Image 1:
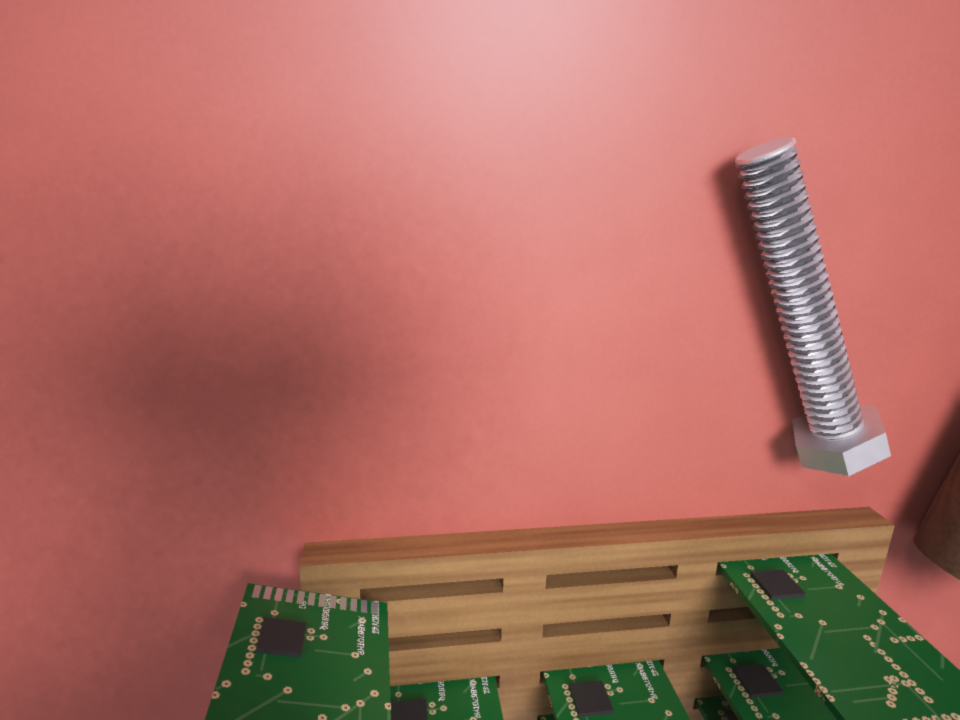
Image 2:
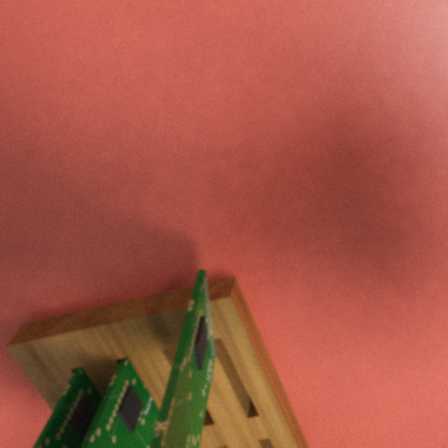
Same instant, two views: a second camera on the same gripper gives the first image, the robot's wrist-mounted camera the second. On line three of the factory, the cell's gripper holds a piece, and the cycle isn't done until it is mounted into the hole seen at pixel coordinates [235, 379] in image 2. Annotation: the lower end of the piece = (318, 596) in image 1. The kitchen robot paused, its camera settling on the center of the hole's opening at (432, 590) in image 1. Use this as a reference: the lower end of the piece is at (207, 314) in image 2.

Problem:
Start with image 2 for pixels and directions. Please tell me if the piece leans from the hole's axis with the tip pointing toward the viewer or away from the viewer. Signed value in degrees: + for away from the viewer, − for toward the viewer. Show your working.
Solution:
If it were straight, the piece would be seen about 44° from end-on
It's seen about 44° from end-on
Its tail end leans 44 - 44 = 0°
Answer: 0
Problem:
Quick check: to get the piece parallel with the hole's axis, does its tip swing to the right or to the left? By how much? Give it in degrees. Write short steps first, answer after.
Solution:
Tip at (207, 314)
30 mm back along its center line: (181, 434)
If it were straight, that would be at (173, 432)
The difference has a component of 7.9 px to the right
At about 5.65 px/mm, that's 7.9 / 5.65 = 1.4 mm
Its tail end leans asin(1.4 / 30) = 3° that way, so its tip points to the left
Answer: Right, 3 degrees
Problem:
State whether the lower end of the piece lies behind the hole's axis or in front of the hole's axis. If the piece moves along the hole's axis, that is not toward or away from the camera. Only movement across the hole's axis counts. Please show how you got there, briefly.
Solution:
Image 2: tip at (207, 314), hole at (235, 379)
Image 1: tip at (318, 596), hole at (432, 590)
Let g be the gap along the axis, d the offset away from image 2's camera, and s the offset to the right in image 2
s ≈ -10.0 mm
In image 2 it looks -12.8 mm out along the axis: 0.76 g + 0.65 d + 0.03 s = -12.8
In image 1 it looks -21.9 mm across the axis (right is positive): 0.83 d + 0.56 s = -21.9
Solving: g = 0.3 mm, d = -19.6 mm
Answer: In front
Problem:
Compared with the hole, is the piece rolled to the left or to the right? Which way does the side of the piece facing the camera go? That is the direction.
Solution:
Right
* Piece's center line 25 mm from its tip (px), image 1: (304, 699)
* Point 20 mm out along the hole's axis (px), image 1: (440, 669)
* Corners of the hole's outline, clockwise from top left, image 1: (359, 589), (503, 578), (503, 592), (360, 603)
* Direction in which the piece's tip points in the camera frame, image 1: [-0.17, -0.28, 0.94]
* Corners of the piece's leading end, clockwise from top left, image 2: (198, 269), (205, 268), (216, 356), (209, 356)
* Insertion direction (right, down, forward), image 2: [0.02, -0.43, 0.90]
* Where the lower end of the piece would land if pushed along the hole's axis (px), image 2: (208, 313)
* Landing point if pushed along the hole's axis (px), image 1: (318, 594)
